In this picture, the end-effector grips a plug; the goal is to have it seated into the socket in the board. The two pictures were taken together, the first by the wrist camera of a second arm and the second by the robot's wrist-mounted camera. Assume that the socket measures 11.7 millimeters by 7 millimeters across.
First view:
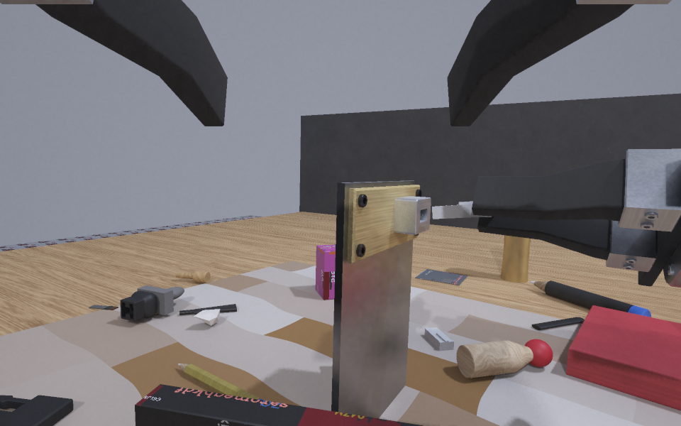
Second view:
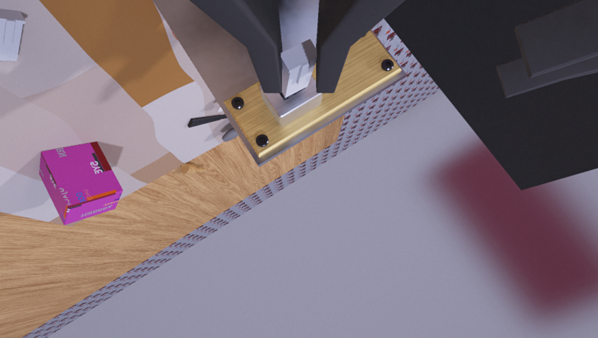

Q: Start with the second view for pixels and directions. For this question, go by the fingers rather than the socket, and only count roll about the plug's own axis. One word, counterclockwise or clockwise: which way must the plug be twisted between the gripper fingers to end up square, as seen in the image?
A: clockwise
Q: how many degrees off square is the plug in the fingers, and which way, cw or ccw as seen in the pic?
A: 30° ccw
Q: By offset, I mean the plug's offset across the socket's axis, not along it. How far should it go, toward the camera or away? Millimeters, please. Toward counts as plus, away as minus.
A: -2.1 mm
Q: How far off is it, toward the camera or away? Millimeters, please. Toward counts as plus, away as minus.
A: +2.1 mm
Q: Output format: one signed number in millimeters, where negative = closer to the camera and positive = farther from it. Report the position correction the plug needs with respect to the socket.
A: 2.1
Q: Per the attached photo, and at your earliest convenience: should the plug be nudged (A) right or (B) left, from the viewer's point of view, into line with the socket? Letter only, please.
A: B
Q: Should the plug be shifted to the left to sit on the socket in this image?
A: Yes
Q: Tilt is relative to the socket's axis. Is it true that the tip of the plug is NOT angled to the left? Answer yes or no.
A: no
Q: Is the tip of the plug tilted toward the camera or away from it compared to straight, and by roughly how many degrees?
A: Away from the camera, 6°
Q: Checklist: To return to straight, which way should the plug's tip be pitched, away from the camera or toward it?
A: The tip should be pitched 6° toward the camera.
